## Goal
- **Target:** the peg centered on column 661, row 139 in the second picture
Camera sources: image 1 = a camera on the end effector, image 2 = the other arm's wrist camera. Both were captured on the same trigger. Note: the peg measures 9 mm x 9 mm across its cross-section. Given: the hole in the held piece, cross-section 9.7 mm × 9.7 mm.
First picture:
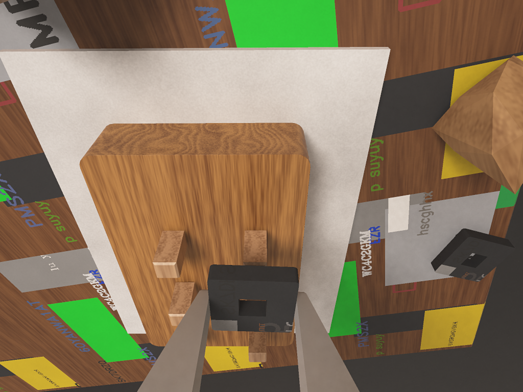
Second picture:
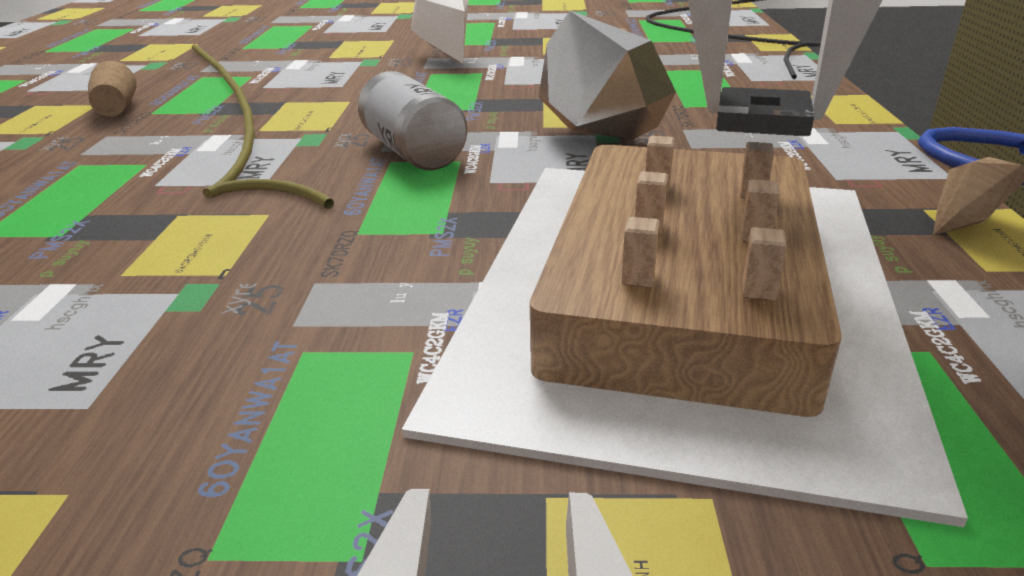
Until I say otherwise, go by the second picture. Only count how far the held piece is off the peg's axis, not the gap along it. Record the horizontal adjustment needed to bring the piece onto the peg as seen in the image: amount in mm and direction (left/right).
33.5 mm left
